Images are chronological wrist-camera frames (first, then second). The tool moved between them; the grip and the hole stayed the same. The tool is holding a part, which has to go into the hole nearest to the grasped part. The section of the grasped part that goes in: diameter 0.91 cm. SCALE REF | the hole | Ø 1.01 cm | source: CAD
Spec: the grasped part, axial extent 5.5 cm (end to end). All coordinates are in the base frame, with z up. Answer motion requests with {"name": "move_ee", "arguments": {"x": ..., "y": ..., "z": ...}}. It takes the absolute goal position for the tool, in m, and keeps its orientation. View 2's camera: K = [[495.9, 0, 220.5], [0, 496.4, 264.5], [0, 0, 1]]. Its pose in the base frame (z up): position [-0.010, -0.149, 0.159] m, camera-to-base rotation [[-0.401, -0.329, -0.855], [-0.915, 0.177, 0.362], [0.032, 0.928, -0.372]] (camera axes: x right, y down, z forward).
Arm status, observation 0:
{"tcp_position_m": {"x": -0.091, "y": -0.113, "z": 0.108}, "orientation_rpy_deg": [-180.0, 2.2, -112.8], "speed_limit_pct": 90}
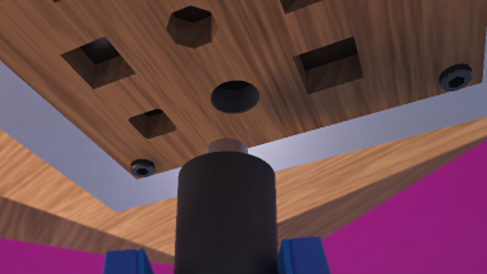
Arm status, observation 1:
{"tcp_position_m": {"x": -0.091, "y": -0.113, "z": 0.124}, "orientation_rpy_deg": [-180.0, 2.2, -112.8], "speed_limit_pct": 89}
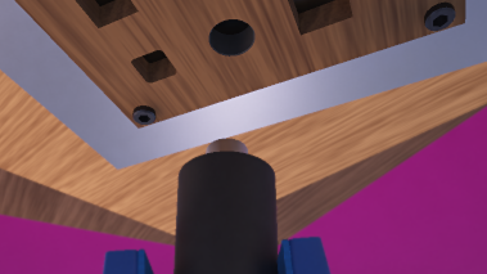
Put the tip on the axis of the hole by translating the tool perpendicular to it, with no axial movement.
{"name": "move_ee", "arguments": {"x": -0.088, "y": -0.117, "z": 0.124}}
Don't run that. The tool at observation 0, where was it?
{"x": -0.091, "y": -0.113, "z": 0.108}
